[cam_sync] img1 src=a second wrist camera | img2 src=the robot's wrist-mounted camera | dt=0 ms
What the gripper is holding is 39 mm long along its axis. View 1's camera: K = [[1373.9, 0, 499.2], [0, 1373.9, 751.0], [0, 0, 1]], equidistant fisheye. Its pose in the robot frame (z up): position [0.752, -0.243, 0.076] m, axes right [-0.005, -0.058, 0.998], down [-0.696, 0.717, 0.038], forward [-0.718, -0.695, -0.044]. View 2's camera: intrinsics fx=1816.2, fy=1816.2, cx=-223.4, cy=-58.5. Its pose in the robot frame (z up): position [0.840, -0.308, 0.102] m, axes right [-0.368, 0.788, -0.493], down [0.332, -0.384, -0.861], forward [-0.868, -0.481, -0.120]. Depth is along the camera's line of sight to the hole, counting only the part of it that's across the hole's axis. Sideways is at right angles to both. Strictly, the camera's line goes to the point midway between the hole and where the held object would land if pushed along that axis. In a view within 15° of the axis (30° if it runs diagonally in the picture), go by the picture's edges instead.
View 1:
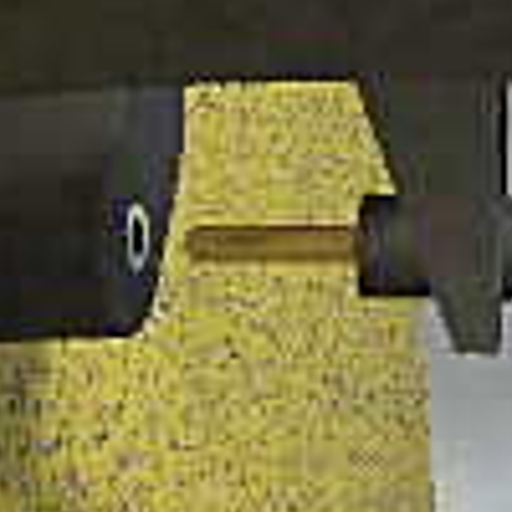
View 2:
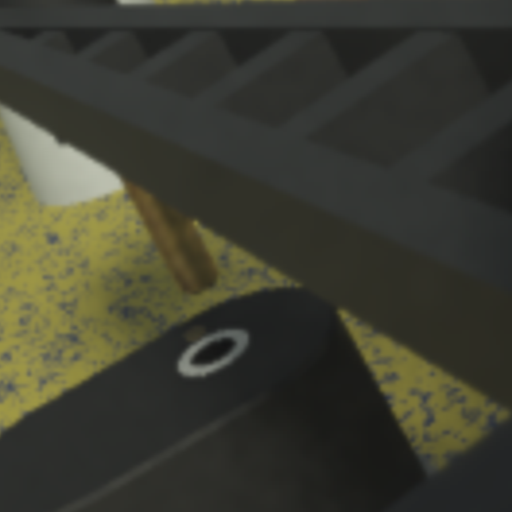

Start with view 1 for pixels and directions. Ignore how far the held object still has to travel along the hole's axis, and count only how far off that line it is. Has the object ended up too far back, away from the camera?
No
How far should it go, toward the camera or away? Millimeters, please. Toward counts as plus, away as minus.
-1.7 mm
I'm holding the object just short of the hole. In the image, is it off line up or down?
down
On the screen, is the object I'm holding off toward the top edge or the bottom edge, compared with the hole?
bottom
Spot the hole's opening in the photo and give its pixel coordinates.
[136, 236]
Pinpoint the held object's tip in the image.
[189, 245]
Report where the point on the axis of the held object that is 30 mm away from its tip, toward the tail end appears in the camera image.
[483, 248]
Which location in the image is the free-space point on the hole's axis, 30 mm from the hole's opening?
[422, 230]
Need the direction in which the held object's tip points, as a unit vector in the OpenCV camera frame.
[-1.00, -0.06, 0.04]
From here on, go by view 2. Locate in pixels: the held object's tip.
[202, 286]
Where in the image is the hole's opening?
[213, 352]
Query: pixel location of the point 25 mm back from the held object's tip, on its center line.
[73, 46]
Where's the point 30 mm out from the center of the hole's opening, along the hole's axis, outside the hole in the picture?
[56, 70]
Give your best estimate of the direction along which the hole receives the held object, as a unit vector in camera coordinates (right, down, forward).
[0.49, 0.86, 0.12]
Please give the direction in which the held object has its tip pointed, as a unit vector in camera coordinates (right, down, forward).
[0.48, 0.87, 0.11]
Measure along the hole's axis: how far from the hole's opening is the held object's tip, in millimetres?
6.3 mm
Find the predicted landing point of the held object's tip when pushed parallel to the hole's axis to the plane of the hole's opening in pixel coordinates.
[234, 344]
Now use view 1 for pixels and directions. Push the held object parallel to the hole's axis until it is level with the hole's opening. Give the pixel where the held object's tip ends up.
[131, 247]
